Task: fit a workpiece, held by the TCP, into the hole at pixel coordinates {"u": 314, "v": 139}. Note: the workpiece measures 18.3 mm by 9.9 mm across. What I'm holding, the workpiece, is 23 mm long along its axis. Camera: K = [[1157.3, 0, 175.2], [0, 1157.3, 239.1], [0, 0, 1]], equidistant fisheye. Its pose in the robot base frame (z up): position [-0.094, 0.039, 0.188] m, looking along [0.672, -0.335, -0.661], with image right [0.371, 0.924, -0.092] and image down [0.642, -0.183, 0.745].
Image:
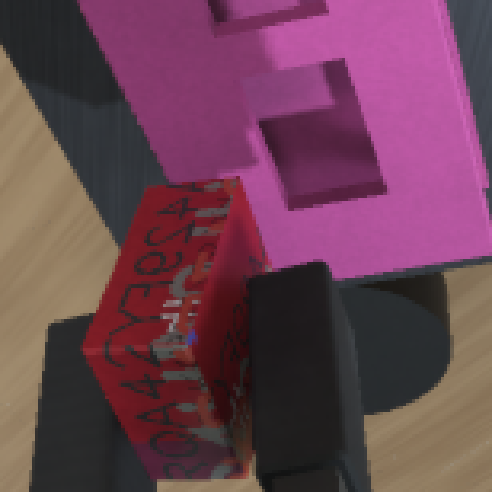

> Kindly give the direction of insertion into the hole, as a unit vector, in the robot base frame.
[0.00, 0.00, -1.00]

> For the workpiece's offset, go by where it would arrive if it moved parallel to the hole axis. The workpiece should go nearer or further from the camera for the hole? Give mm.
Nearer, 5.5 mm.

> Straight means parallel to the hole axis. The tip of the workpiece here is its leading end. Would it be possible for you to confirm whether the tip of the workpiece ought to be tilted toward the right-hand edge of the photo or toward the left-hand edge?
It ought to be tilted toward the left-hand edge.

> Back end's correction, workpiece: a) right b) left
a

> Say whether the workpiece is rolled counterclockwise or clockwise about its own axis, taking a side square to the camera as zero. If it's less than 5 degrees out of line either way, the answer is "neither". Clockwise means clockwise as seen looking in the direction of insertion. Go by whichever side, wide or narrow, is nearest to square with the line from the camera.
counterclockwise

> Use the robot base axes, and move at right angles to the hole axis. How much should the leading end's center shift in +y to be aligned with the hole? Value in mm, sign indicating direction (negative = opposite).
10.6

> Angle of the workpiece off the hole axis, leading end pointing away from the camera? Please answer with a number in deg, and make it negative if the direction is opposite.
6.6

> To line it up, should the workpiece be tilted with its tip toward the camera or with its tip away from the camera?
Tilt it 6.6° with its tip toward the camera.
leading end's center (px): (220, 248)
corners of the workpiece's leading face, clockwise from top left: (147, 184), (240, 173), (288, 309), (202, 315)
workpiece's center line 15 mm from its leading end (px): (187, 353)
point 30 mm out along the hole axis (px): (309, 370)
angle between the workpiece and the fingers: 12.9 degrees
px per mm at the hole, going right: 9.4
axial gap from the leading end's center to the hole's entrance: 11.4 mm
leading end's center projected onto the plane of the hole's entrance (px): (226, 170)
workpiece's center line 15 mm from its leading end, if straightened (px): (209, 367)
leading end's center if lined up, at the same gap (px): (313, 217)
